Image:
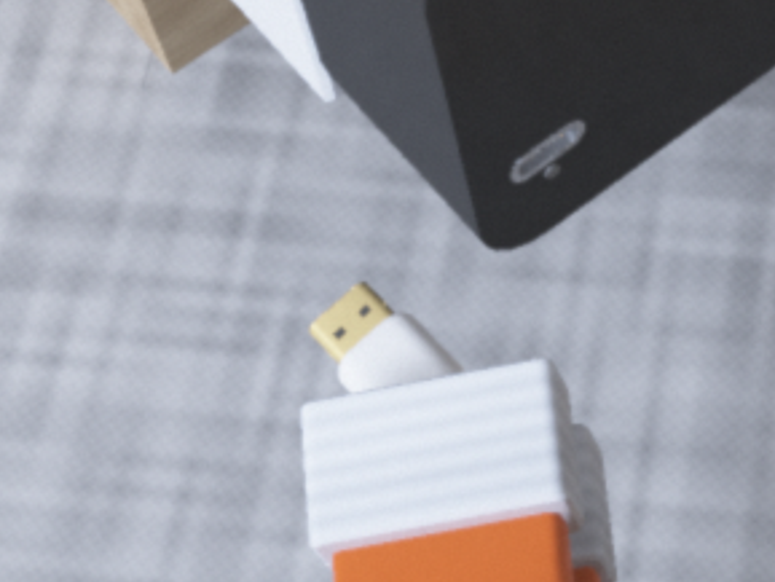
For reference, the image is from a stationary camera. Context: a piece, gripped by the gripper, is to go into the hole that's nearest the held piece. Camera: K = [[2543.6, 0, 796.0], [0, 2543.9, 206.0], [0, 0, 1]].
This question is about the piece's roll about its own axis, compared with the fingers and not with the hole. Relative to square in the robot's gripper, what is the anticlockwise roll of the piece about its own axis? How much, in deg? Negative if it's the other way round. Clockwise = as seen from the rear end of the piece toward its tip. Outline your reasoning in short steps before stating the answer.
Across its tip, its midline runs from (309, 331) to (365, 281)
Square in the fingers, that would run from (308, 330) to (365, 282)
So it's rolled about 2° anticlockwise
Final answer: 2
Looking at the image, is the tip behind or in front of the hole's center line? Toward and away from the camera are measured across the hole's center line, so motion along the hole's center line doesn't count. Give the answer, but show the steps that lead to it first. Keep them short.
Tip at (337, 306), hole at (547, 151)
Gap along the axis ≈ 2.0 mm
Pushed straight in, it lands at (326, 294)
Its miss has a component of 40.2 px toward the viewer
Scale that way ≈ 4.12 px/mm
Offset = 40.2 / 4.12 = 9.8 mm
Final answer: in front
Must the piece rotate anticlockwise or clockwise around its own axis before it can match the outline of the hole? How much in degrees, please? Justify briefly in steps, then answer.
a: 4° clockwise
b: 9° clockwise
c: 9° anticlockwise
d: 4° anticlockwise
Across its tip, its midline runs from (309, 331) to (365, 281)
Matched to the hole, that would run from (307, 329) to (366, 284)
So it's rolled about 9° anticlockwise
Final answer: b
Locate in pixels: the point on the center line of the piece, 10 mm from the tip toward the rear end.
(392, 365)
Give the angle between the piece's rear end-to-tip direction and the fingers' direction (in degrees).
34°
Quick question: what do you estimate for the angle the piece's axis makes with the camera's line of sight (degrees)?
62°
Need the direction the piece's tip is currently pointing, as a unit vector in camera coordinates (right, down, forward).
[-0.68, -0.63, 0.38]
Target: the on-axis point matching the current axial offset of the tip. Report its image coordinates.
(558, 162)
